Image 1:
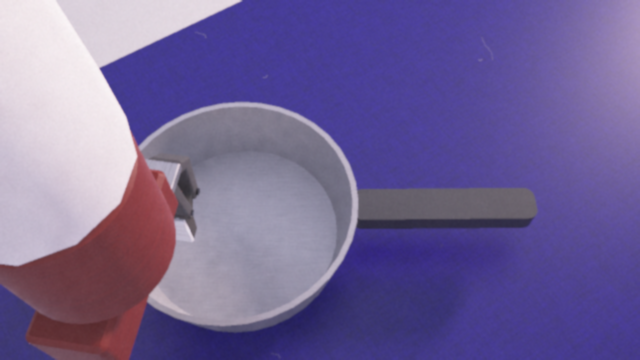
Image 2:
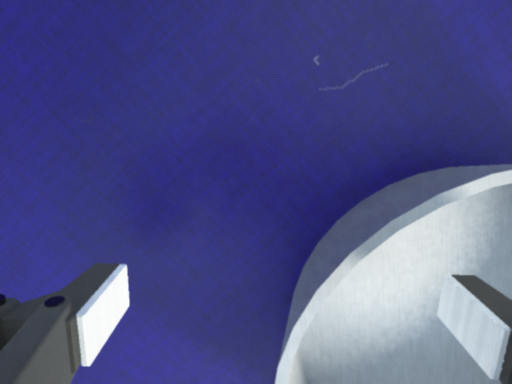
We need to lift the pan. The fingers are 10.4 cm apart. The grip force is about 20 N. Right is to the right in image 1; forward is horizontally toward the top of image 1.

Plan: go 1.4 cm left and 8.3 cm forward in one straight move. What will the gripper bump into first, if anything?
The pan
